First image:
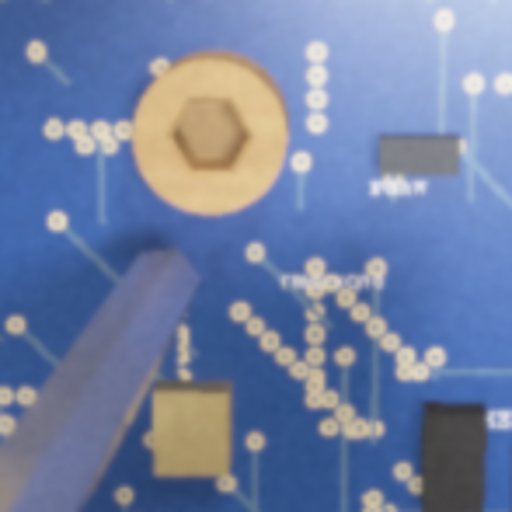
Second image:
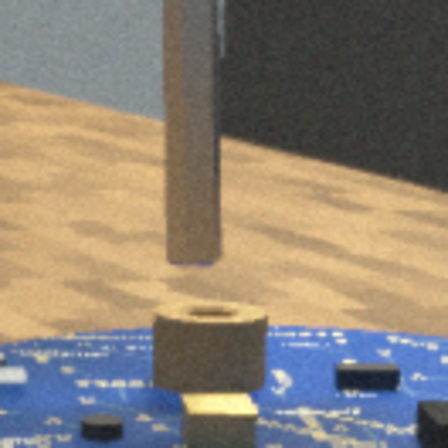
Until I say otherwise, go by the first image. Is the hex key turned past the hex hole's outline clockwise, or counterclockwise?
counterclockwise

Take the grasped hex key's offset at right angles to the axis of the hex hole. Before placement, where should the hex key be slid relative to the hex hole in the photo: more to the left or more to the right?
It should be slid more to the right.

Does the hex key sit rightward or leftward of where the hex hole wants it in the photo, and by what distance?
Leftward, 3.6 mm

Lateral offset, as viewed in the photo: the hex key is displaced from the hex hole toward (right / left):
Left

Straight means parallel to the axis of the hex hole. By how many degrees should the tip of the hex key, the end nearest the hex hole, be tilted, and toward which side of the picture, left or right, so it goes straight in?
2° to the left

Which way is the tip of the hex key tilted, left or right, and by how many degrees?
Right, 2 degrees

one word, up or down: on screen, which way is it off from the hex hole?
down

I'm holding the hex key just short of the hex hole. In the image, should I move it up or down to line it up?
up
